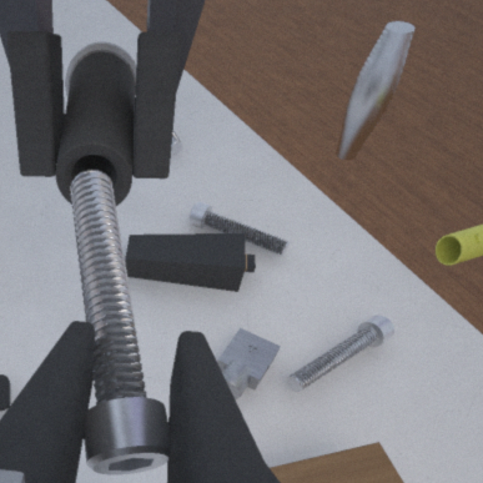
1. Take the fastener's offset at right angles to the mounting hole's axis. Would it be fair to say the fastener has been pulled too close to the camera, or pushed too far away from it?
pulled
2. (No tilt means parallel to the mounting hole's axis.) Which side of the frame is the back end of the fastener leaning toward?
Right
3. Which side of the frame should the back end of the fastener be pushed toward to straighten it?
Left
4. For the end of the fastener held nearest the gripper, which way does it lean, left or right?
right
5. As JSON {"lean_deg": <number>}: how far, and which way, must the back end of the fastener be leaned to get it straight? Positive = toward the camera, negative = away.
{"lean_deg": 5}
